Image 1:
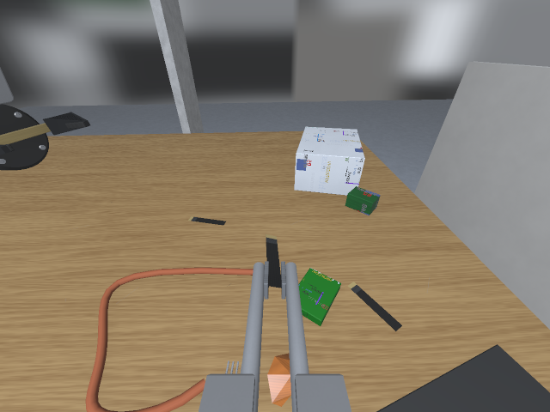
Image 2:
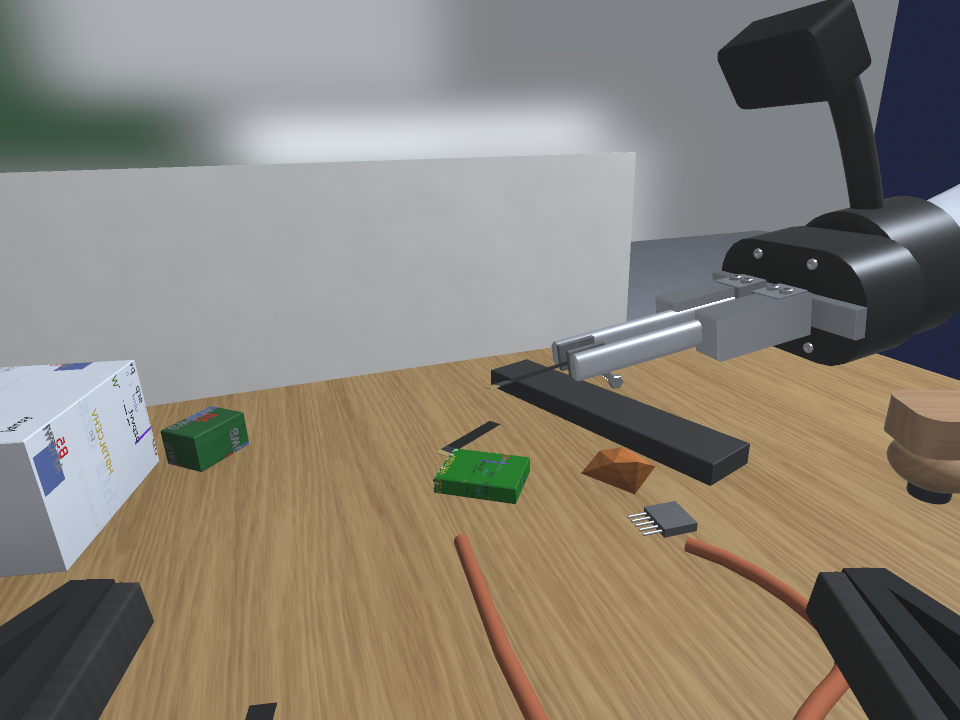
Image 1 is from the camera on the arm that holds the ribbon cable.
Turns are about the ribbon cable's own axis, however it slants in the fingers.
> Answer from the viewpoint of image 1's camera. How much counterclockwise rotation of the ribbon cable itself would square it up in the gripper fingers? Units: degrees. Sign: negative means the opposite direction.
16
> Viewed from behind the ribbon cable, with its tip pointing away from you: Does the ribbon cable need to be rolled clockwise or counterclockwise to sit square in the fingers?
Counterclockwise
